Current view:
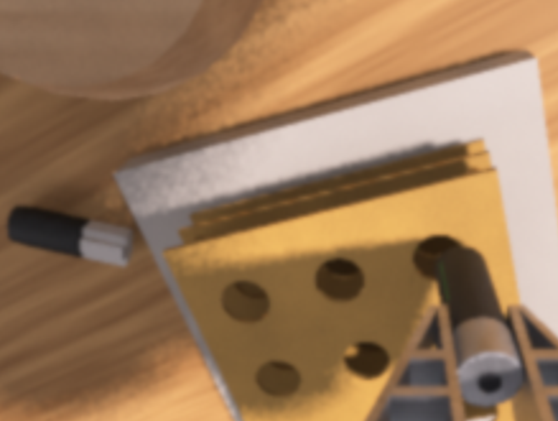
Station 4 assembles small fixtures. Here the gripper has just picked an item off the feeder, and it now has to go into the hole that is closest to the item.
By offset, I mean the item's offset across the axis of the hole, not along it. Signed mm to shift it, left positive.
5 mm
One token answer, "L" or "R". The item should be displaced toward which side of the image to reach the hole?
L
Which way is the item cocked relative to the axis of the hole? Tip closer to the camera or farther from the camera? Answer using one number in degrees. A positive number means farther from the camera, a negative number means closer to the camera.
-1
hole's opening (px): (438, 258)
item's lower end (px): (460, 268)
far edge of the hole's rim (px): (443, 280)
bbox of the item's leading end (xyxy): [434, 245, 486, 290]
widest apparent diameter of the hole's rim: 52 px
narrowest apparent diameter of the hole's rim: 46 px
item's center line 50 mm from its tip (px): (489, 381)
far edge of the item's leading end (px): (464, 290)
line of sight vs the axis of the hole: 26 degrees
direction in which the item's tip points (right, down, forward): [0.00, -0.52, 0.85]
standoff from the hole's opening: 7 mm
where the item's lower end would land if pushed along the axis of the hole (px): (458, 257)
